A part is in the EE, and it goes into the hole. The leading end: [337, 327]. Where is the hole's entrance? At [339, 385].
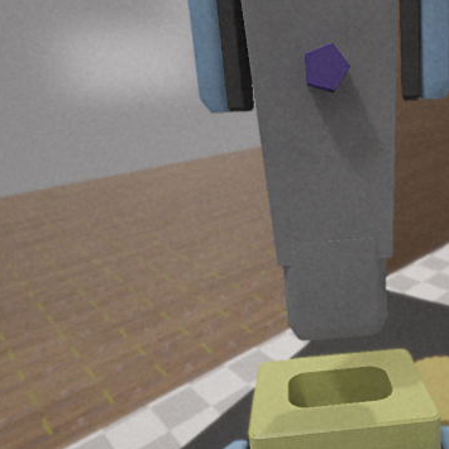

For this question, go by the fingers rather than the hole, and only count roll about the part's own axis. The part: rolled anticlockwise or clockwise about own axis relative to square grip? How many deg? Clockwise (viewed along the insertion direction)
Anticlockwise, 14.3°

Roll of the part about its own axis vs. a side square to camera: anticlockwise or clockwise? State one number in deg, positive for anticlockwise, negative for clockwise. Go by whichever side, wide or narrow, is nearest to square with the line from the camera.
4.0

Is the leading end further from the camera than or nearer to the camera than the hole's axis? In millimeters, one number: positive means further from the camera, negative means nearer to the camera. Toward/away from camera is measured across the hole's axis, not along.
-2

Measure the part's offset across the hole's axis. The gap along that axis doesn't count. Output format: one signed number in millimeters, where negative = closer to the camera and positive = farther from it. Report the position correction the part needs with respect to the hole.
2

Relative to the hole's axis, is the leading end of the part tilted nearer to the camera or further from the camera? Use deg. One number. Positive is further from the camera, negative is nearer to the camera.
0.1

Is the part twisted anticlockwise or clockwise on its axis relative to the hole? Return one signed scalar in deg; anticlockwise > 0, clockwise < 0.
0.0

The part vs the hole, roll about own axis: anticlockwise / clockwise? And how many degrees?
0.0°

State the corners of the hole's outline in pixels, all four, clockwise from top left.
[288, 374], [383, 364], [396, 398], [287, 409]

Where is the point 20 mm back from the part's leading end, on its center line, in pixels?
[329, 198]

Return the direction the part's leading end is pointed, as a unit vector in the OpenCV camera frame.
[0.06, 0.97, 0.23]

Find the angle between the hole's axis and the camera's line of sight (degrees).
58.0°

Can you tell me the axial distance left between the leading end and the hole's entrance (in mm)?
11 mm

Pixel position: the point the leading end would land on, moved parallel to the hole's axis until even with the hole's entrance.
[341, 394]

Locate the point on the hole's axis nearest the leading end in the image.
[335, 321]
